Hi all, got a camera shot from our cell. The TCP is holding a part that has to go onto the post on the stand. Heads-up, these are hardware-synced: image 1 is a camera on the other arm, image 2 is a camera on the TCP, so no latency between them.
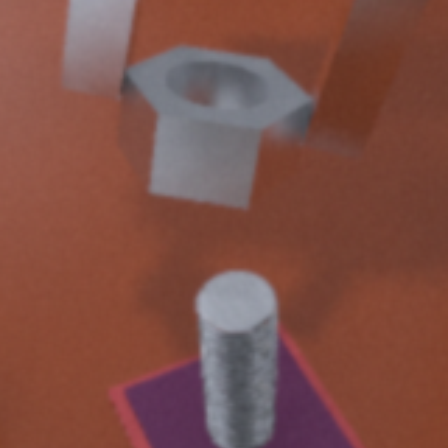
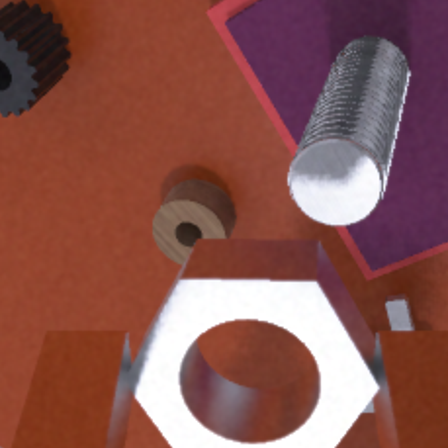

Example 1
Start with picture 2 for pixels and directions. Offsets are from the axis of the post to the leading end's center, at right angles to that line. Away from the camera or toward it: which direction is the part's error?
Away from the camera.
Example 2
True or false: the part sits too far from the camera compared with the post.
True
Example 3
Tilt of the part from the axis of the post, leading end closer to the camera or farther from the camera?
Farther
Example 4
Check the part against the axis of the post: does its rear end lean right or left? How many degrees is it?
Right, 4°
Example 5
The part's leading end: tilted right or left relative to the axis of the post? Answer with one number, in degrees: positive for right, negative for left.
-4
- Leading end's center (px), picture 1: [206, 159]
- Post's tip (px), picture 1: [237, 299]
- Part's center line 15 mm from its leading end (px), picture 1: [216, 93]
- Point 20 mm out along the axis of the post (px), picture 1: [236, 243]
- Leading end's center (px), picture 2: [259, 333]
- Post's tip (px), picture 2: [335, 185]
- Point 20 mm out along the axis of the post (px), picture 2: [319, 236]
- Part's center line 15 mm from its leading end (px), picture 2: [250, 377]
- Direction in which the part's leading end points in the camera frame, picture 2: [0.09, -0.48, 0.87]
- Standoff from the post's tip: 47 mm
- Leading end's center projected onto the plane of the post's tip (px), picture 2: [308, 195]
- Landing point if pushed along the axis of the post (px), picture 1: [214, 306]
